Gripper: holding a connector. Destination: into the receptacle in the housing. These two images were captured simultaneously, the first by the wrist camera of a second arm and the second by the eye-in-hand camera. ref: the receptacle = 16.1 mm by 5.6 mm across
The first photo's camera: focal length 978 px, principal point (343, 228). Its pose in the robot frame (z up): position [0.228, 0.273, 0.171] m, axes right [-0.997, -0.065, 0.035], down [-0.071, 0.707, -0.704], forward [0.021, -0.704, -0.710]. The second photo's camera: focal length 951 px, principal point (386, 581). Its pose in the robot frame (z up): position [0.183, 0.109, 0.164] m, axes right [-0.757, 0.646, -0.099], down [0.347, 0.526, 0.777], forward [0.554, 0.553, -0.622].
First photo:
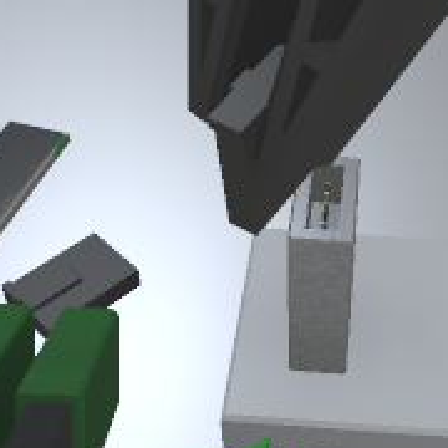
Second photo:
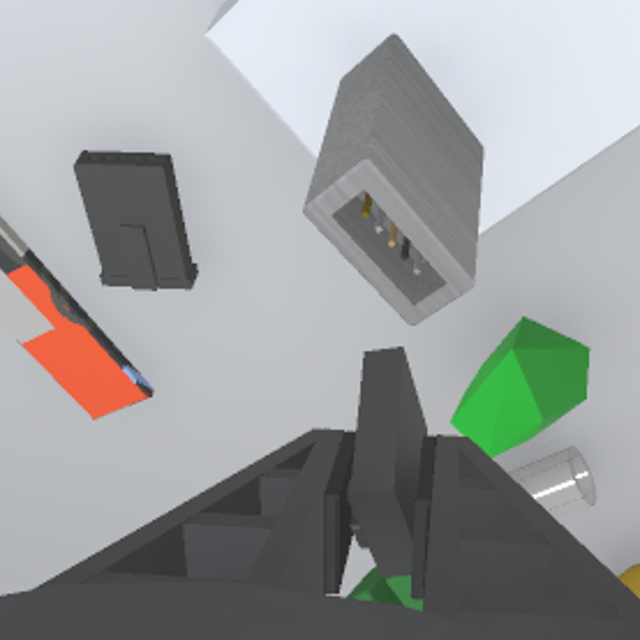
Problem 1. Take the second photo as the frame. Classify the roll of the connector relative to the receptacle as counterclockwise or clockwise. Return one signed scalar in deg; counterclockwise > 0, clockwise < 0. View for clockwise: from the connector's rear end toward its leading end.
-28
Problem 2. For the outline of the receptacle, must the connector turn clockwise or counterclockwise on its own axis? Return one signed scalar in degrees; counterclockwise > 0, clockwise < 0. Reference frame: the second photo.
28
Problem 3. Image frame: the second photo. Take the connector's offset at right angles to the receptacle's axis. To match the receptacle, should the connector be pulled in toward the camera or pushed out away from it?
Pulled in
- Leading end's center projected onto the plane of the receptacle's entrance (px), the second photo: (404, 342)
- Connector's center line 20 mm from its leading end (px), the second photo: (388, 515)
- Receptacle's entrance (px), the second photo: (390, 250)
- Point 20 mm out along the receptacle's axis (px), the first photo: (328, 102)
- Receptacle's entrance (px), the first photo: (325, 196)
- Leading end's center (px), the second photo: (397, 391)
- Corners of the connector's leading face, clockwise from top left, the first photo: (286, 159), (312, 171), (256, 237), (229, 224)
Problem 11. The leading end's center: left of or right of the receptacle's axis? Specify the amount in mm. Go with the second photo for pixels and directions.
Right, 4 mm
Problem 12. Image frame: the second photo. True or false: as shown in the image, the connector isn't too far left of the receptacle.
True
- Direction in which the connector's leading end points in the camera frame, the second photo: [0.06, -0.84, 0.54]
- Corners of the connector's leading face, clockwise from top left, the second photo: (364, 349), (403, 344), (428, 428), (392, 432)
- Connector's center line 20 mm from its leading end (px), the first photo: (262, 103)
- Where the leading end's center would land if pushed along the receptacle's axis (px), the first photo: (273, 242)
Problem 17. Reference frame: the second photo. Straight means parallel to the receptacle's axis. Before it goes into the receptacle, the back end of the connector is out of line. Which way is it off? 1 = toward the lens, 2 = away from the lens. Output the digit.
2
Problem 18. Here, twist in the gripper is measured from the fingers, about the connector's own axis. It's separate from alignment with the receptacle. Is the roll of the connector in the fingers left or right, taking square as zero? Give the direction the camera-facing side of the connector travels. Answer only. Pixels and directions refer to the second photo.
Left
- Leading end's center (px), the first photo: (272, 197)
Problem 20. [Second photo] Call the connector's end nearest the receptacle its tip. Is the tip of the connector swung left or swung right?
It's swung left.
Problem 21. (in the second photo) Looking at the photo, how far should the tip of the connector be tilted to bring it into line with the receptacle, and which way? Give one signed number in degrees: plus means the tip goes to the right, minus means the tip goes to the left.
3°
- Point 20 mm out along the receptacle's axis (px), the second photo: (373, 350)
